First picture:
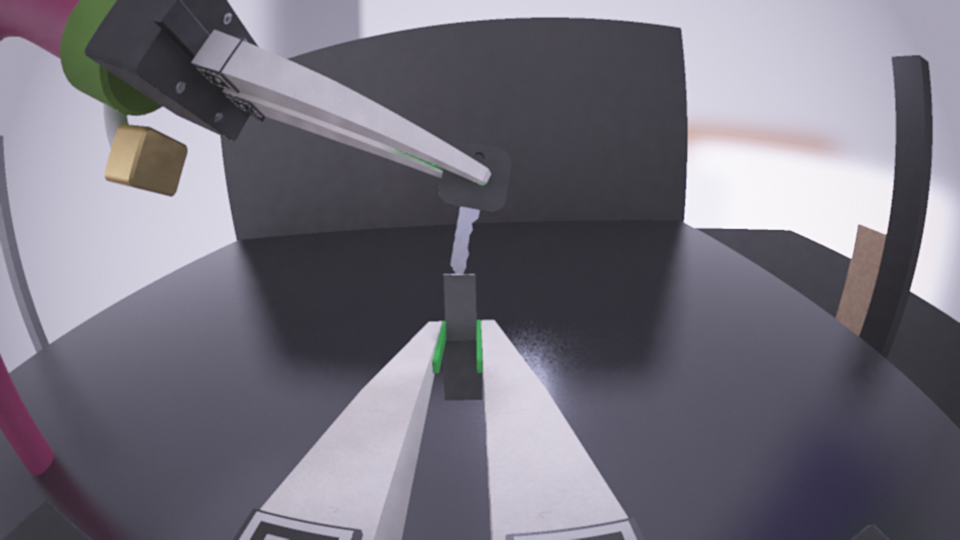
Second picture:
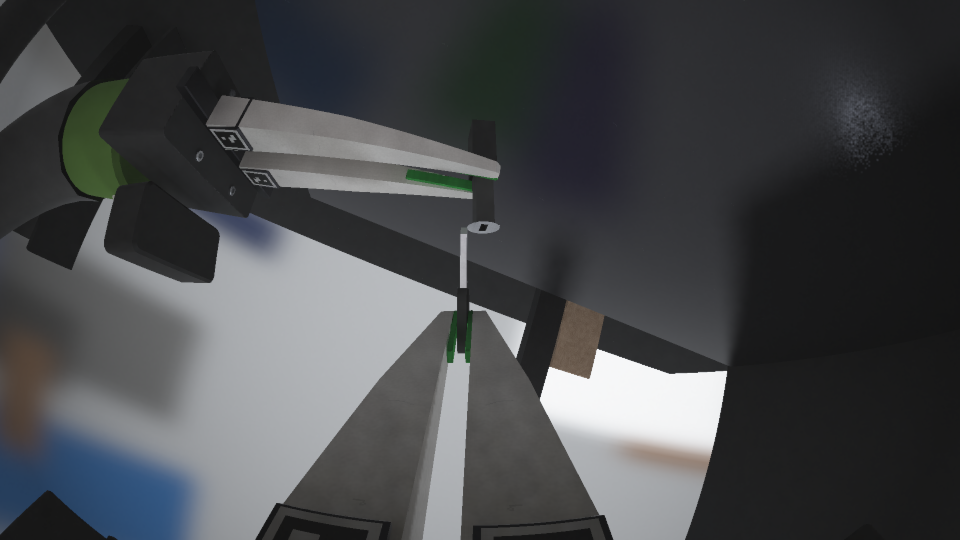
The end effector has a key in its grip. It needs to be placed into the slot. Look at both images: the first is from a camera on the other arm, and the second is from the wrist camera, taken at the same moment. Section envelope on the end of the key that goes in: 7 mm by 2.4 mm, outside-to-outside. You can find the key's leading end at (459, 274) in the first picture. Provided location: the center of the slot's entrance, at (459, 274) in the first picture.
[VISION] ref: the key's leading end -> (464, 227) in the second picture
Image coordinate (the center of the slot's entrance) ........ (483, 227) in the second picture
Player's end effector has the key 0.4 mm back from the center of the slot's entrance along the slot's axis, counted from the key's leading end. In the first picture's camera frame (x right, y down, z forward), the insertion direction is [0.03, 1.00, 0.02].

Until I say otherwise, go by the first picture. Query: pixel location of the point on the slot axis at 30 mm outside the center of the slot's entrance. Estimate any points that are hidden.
(457, 196)

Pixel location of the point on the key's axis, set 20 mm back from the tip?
(468, 219)

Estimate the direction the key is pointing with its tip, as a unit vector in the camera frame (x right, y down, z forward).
[-0.16, 0.99, 0.01]

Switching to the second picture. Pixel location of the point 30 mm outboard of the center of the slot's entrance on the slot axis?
(484, 302)

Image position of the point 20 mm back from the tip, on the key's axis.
(463, 278)

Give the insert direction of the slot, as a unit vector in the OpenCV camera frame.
[-0.02, -0.97, 0.26]

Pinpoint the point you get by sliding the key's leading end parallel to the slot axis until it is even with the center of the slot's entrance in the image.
(464, 227)

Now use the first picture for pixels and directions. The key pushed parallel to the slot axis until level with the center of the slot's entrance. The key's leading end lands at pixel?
(459, 275)

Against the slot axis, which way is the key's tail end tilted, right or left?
Right

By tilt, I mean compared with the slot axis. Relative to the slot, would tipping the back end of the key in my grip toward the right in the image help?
No

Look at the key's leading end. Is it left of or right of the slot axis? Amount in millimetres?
0.3 mm left

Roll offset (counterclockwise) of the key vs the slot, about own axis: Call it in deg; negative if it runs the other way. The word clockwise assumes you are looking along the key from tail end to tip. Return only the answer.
9

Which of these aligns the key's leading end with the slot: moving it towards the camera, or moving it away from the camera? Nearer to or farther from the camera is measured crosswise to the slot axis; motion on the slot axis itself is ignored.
Away

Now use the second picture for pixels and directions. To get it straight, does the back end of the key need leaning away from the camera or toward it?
Toward the camera
